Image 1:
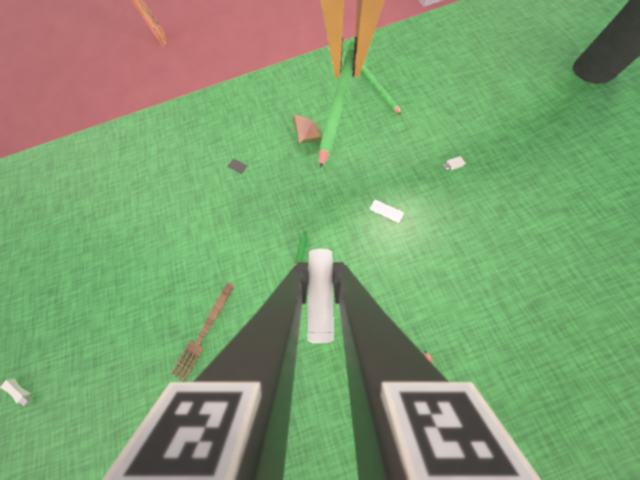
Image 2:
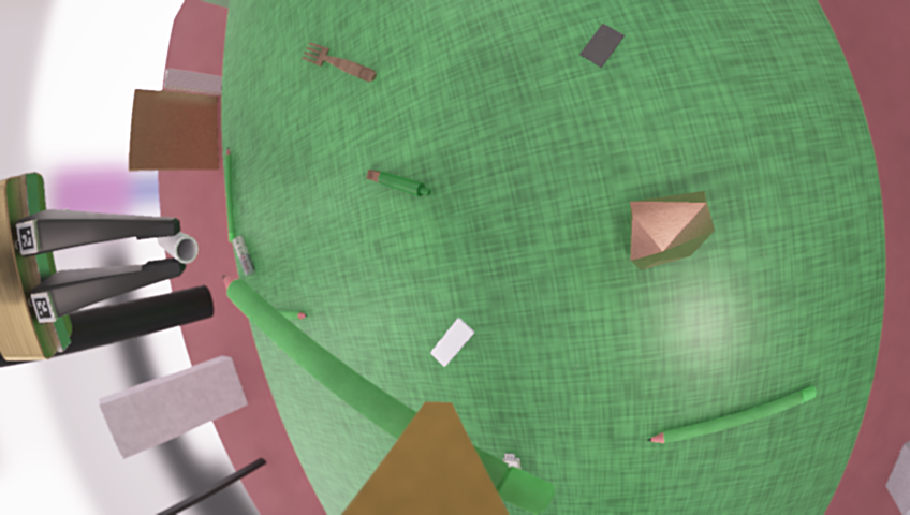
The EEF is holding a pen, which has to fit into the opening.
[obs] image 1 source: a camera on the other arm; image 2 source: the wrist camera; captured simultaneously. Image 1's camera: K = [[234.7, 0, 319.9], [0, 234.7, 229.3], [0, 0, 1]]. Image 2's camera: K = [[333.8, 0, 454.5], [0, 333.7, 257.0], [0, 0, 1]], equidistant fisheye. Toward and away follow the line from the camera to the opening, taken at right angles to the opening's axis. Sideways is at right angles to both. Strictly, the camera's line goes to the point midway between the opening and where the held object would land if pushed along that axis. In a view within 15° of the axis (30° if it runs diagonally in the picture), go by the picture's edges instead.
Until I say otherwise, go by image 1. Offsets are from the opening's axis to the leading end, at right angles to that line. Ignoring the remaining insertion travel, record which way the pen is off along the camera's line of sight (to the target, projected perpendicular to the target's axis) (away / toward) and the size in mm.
Toward, 2.8 mm
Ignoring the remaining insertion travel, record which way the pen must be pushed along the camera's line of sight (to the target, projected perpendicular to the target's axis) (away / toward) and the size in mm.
Away, 2.8 mm
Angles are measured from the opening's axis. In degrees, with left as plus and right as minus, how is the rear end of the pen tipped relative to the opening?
-13°
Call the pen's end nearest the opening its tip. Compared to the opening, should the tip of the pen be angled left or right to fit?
Right.
